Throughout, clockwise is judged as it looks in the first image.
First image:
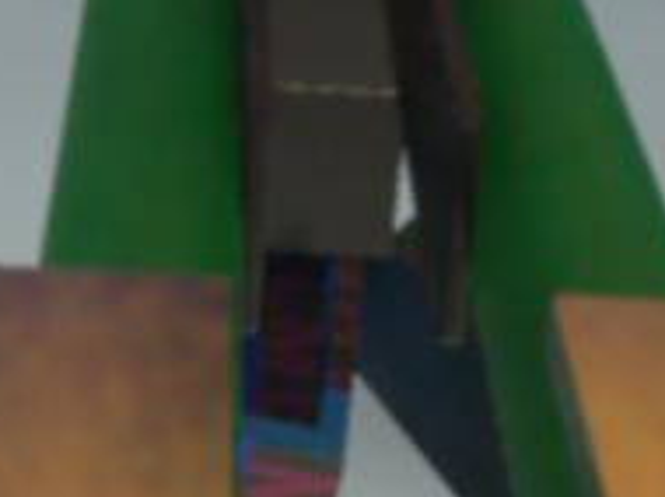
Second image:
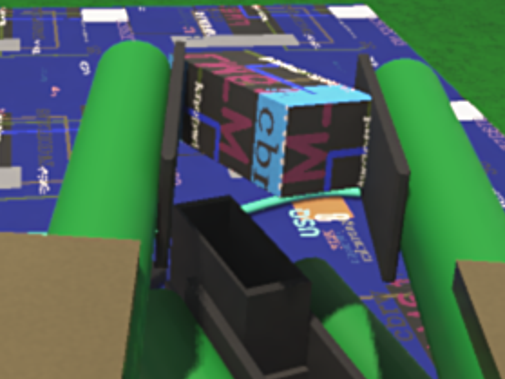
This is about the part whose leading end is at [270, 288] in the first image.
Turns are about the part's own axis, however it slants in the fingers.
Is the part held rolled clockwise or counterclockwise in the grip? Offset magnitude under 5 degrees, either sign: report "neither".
Clockwise
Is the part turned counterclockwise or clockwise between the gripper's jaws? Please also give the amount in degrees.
30.8 degrees clockwise
